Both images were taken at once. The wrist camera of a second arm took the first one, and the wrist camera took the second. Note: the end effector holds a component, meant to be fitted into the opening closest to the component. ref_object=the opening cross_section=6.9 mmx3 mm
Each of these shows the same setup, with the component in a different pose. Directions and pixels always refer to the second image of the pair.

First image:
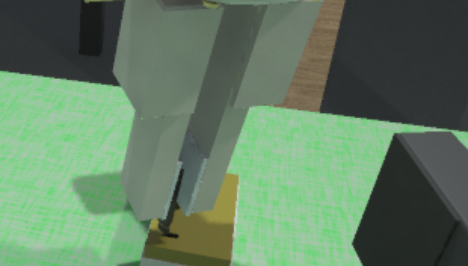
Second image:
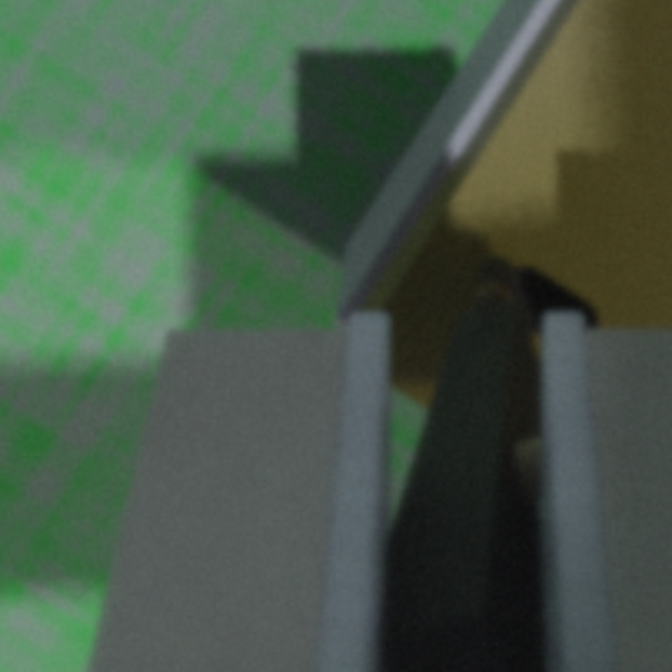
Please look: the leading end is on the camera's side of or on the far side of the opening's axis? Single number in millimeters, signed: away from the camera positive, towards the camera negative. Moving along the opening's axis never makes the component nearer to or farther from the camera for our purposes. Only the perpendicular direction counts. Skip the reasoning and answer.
-1.9

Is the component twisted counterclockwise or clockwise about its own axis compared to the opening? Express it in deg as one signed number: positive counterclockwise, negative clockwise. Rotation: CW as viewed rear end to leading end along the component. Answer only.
-37.6

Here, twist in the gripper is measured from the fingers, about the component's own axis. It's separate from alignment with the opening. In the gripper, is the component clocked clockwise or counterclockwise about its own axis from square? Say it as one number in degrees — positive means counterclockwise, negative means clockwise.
20.3
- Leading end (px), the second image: (508, 295)

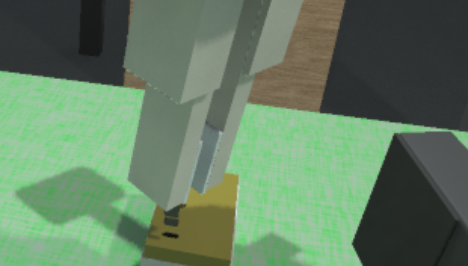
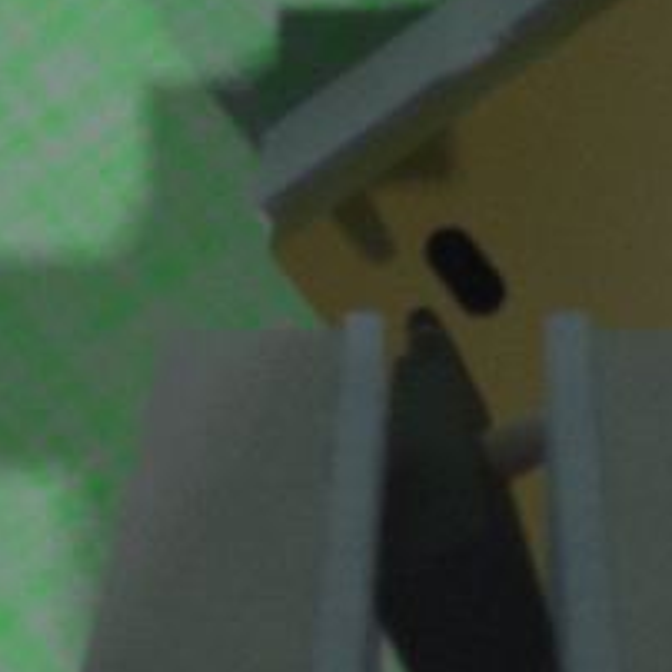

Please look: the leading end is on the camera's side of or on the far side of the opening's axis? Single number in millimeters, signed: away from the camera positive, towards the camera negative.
1.4

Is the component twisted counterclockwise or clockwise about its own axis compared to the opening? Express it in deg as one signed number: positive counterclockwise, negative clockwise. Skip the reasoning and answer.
-9.0

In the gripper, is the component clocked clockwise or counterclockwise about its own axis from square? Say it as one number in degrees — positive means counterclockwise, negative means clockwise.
27.3
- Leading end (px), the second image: (436, 347)

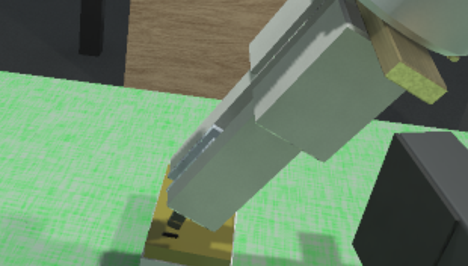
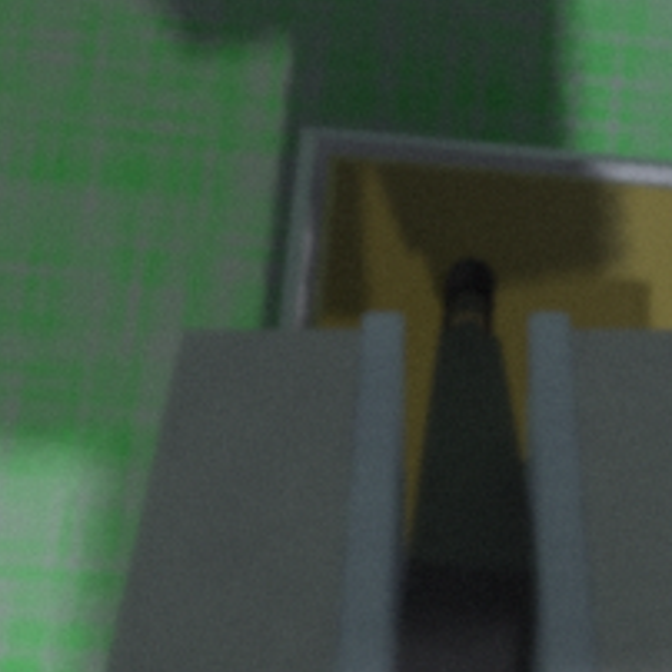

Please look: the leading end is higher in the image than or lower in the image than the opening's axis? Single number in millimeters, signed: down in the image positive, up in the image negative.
0.6

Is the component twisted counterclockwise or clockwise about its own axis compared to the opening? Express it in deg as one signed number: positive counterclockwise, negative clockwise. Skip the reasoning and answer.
0.3

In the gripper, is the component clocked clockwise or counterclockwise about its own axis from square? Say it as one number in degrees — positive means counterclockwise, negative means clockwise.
-6.4
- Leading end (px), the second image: (464, 335)
